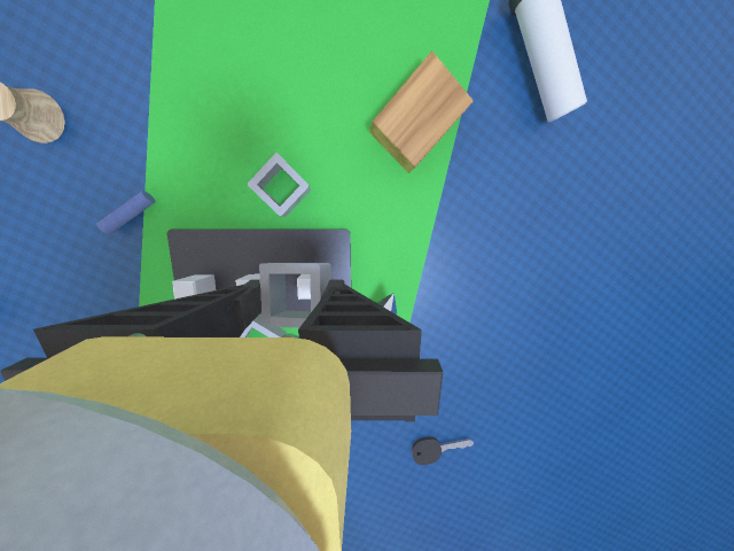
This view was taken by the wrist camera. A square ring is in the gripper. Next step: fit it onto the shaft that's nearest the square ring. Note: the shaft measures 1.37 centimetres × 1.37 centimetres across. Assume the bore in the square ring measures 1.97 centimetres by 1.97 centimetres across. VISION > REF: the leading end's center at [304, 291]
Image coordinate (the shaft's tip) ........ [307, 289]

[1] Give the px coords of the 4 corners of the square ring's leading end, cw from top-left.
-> [276, 262], [331, 263], [332, 321], [278, 318]
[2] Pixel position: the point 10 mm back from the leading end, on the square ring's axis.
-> [294, 294]
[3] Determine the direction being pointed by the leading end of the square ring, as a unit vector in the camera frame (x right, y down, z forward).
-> [0.19, -0.11, 0.97]
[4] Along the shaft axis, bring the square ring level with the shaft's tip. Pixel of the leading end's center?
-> [312, 278]
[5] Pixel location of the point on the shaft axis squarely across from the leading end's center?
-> [298, 305]
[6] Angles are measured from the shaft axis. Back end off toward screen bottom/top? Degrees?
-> Toward screen top, 5.0°
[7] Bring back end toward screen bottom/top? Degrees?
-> Toward screen bottom, 5.0°
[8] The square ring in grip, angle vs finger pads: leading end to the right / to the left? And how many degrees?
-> Right, 10.5°
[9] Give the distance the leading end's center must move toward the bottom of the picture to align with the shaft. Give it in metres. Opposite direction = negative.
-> 0.0072
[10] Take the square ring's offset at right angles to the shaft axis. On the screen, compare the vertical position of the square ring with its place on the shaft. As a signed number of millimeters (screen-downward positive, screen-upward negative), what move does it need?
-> +7.2 mm
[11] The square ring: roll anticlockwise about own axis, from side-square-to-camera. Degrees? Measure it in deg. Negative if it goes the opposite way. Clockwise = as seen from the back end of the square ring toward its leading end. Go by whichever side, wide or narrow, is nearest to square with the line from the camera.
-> -16.7
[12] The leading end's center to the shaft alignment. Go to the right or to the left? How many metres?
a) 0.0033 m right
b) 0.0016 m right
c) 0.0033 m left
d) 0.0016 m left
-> c
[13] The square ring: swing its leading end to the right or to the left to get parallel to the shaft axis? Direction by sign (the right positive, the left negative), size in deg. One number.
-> -17.0
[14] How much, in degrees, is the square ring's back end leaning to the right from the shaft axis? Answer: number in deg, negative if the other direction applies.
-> -17.0
